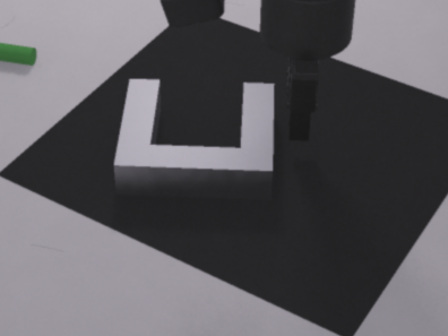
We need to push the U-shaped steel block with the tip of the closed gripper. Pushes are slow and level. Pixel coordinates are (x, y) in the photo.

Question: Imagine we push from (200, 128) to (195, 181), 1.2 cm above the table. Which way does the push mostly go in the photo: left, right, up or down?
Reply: down

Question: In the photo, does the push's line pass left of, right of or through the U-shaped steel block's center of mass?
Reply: Through it

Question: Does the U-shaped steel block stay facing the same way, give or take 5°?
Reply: Yes
